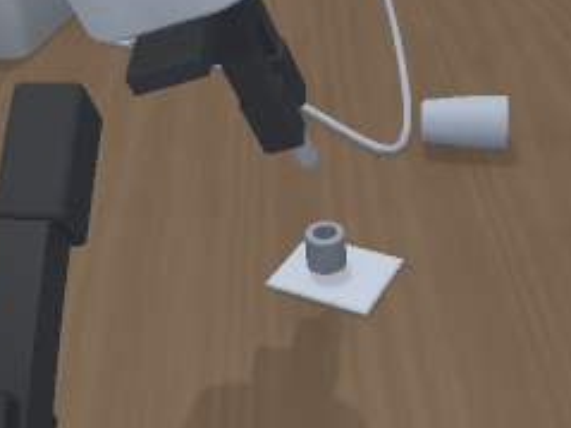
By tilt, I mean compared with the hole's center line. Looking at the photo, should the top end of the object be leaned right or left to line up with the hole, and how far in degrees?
Right, 17°

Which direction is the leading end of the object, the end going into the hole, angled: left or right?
right

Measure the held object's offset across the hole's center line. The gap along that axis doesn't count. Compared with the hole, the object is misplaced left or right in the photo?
Left

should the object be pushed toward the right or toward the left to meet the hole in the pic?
toward the right

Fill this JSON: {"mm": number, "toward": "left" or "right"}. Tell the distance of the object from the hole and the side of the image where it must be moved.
{"mm": 2.7, "toward": "right"}
